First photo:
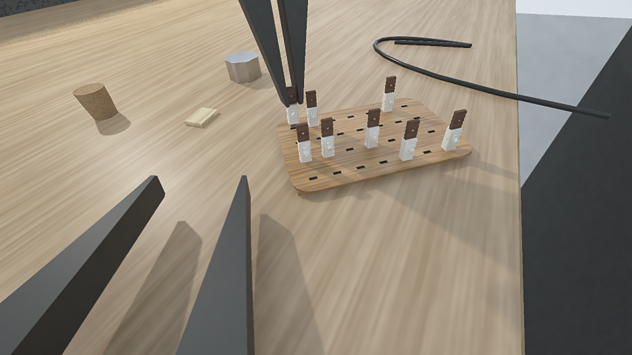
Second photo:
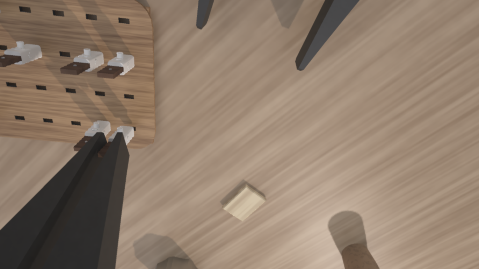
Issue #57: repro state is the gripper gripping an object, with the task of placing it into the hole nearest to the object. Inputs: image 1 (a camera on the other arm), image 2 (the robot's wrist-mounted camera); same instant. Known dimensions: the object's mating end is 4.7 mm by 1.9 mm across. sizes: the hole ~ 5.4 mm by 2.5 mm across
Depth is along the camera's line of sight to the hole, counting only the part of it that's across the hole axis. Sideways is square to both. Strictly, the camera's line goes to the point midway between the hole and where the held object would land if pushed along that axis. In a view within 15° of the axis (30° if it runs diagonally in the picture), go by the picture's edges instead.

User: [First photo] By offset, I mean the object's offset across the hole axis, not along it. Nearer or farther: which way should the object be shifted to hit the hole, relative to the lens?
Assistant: Farther
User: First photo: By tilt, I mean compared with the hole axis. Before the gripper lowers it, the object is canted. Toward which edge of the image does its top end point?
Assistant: Right
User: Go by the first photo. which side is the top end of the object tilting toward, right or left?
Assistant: right
